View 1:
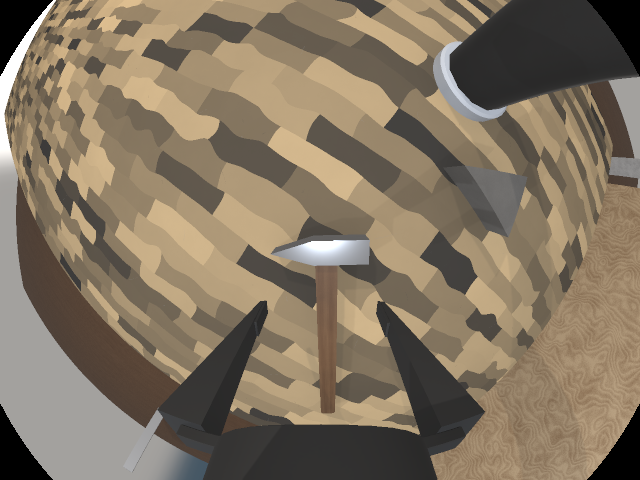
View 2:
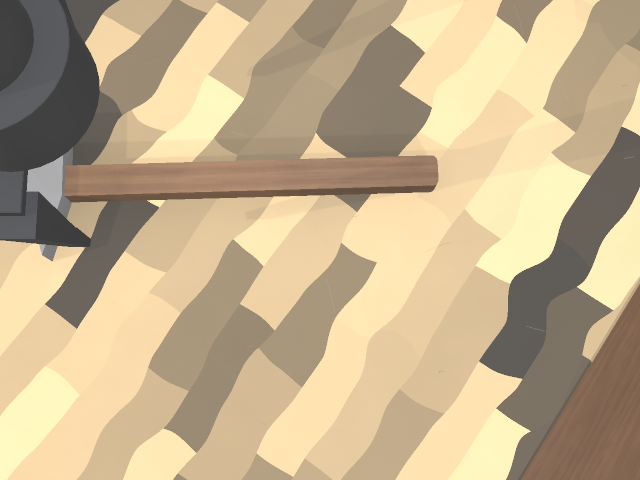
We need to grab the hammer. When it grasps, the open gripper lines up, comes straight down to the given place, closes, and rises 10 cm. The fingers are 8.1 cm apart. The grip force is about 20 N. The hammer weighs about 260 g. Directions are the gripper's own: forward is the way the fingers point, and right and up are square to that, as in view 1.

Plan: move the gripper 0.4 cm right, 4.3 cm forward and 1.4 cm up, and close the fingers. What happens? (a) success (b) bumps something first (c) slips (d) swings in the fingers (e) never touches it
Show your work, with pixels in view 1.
Open fingertips: (280, 269) and (371, 269)
Their height above the table: 1.1 cm
Way in: clear.
The fingers overlap it by 0.5 cm from their tips.
Width at the pads: 1.8 cm
Once gripped, the pads press on it head-on.
Weight: about 260 g
Center of mass: (328, 269), 0.2 cm horizontally from the middle of where it's gripped
The pads can hold that.
Answer: a
